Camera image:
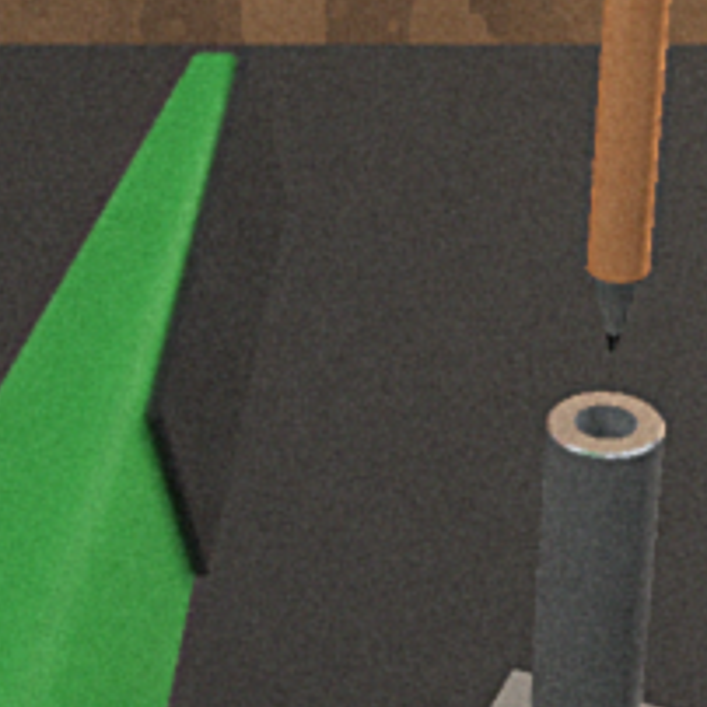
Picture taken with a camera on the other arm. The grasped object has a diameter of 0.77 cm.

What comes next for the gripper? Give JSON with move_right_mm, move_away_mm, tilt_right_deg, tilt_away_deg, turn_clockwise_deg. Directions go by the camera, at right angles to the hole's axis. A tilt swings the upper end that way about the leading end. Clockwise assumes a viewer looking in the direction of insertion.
{"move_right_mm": -0.1, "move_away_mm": -0.2, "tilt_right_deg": 0, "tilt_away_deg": 0, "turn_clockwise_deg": 0}
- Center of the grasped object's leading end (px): (611, 351)
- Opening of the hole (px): (606, 421)
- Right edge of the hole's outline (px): (638, 424)
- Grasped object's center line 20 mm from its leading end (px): (622, 209)
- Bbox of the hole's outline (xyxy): [573, 404, 638, 440]
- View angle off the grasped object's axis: 60°
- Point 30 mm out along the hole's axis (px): (621, 212)
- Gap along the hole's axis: 10.4 mm
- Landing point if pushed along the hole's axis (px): (606, 421)
